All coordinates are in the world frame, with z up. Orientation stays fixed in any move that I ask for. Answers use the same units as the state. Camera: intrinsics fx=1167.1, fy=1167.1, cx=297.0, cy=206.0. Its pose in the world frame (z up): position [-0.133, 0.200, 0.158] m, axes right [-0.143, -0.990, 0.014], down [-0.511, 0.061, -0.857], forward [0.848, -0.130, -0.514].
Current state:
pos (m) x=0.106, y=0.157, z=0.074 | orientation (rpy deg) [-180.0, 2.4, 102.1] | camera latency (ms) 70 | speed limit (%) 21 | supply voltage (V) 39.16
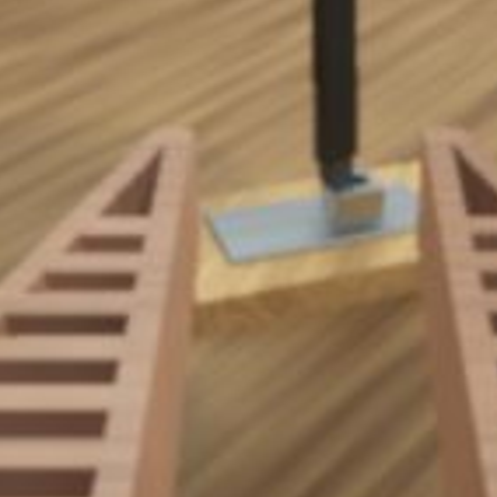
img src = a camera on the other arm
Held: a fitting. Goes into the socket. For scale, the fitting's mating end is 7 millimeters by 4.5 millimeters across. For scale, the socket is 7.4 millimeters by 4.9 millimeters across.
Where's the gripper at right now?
x=0.106, y=0.157, z=0.074
